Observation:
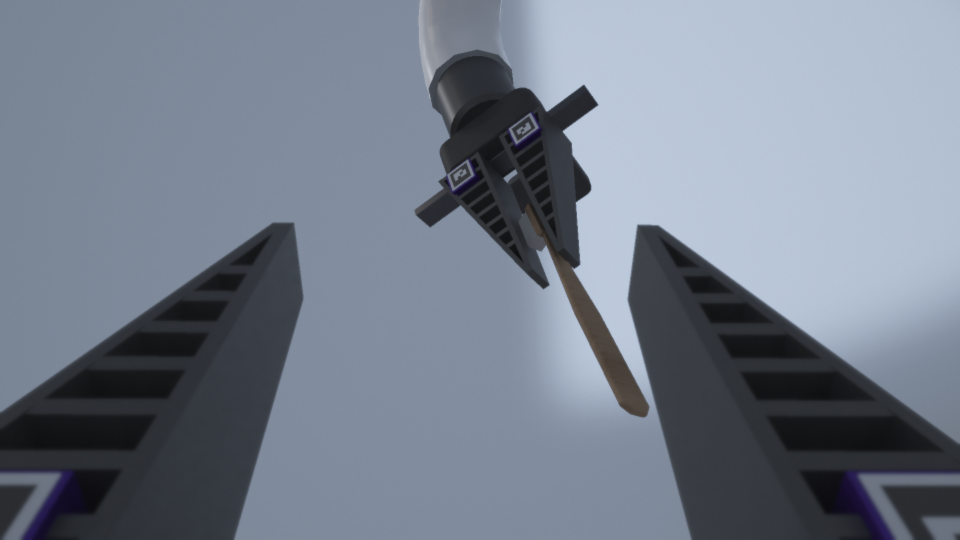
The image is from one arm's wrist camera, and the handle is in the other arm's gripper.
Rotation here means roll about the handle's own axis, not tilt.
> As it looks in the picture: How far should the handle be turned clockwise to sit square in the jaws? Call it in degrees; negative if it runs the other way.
21
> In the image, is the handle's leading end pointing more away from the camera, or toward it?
toward
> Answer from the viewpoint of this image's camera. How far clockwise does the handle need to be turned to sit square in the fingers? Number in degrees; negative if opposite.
21
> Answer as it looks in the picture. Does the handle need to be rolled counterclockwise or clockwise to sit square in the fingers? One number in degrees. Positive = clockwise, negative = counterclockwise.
21
